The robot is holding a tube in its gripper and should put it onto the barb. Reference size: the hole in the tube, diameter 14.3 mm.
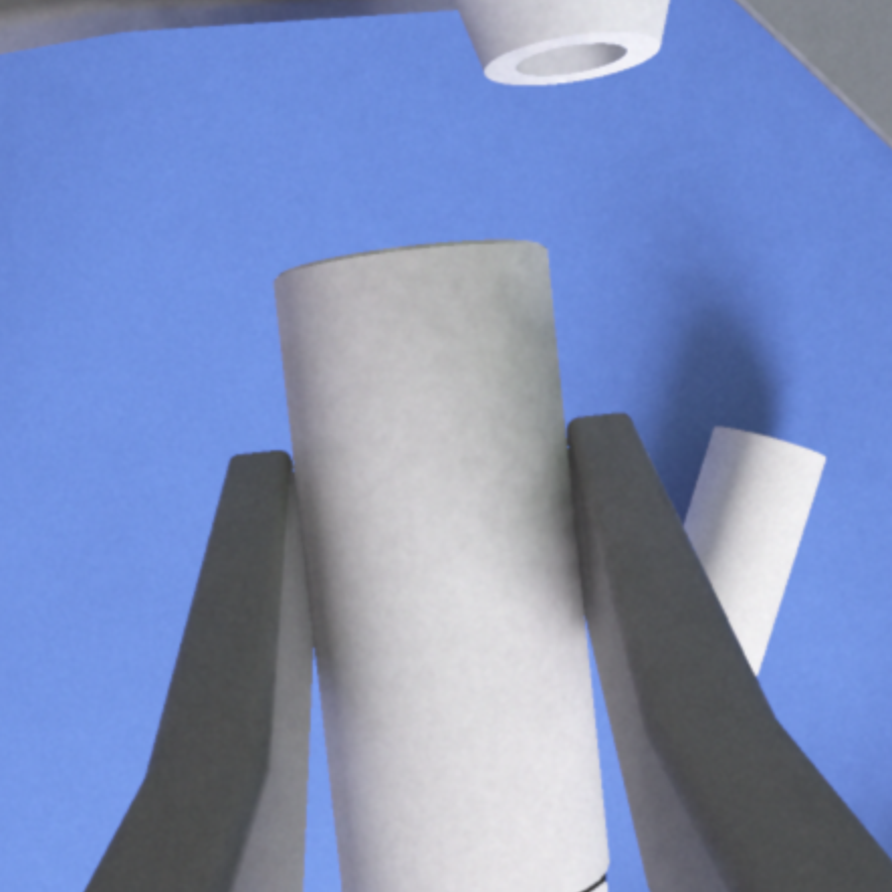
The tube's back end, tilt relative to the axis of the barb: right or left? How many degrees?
0 deg
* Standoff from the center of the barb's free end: 11 mm
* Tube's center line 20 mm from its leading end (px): (442, 570)
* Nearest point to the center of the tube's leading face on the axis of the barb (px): (589, 239)
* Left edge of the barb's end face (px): (484, 72)
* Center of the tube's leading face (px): (409, 263)
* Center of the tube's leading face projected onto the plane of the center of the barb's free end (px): (390, 89)
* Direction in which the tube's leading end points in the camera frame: [-0.11, -0.99, -0.06]
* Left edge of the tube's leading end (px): (274, 280)
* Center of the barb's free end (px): (571, 60)
